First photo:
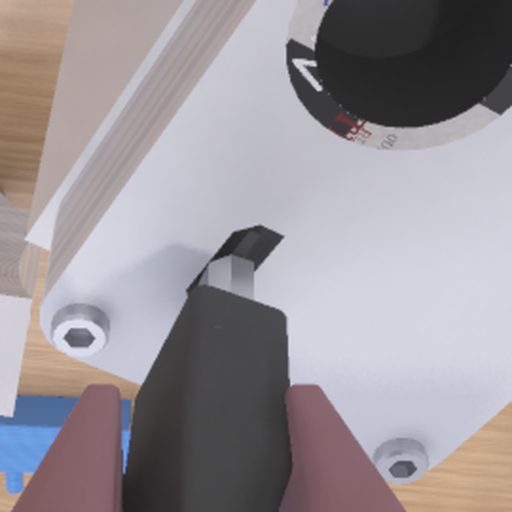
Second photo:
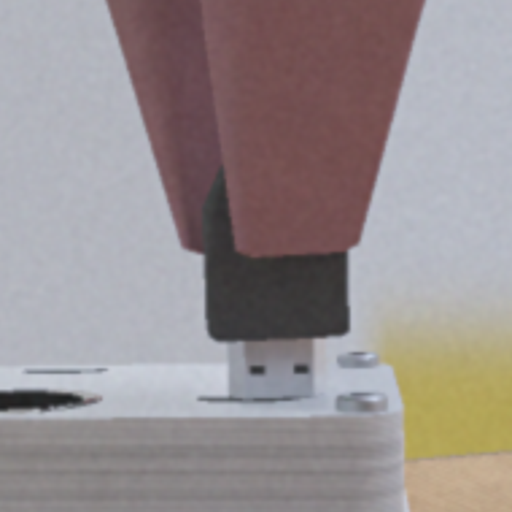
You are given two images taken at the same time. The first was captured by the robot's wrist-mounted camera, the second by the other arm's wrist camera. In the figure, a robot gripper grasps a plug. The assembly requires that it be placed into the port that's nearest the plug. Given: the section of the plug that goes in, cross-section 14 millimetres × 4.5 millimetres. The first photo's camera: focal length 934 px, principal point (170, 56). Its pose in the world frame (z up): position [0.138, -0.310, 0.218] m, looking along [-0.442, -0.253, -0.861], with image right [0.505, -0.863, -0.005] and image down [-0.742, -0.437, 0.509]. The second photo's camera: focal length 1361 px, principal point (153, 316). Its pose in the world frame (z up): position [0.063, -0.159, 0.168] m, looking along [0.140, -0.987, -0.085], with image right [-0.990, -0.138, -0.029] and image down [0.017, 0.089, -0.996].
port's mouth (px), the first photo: (229, 270)
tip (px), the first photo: (211, 298)
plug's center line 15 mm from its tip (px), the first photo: (206, 402)
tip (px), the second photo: (278, 395)
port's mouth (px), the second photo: (248, 399)
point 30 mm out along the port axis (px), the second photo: (243, 188)
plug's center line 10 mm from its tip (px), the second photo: (276, 326)
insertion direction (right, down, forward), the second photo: [0.03, 1.00, 0.09]
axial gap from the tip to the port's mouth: 0.4 mm
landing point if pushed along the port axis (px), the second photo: (278, 398)
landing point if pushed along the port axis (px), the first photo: (211, 295)
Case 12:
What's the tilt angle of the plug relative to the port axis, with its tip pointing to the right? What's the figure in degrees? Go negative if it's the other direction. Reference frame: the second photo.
0
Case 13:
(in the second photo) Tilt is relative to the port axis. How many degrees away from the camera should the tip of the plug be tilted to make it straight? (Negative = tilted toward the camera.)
-5°
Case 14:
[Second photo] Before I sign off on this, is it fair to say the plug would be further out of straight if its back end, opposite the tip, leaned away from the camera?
No
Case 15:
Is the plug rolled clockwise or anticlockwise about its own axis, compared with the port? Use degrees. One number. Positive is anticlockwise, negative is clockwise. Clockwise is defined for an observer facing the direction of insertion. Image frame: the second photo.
10
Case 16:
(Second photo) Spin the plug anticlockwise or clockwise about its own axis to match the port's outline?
clockwise
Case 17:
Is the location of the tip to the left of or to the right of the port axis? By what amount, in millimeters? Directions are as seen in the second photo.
4.3 mm right
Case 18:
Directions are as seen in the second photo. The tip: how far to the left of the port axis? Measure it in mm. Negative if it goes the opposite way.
-4.3
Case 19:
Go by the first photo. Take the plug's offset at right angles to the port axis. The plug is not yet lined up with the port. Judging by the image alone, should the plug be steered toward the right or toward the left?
Toward the right
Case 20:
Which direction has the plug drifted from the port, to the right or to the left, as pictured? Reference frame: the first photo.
It has drifted to the left.
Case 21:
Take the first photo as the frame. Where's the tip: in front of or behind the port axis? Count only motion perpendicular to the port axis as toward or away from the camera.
behind
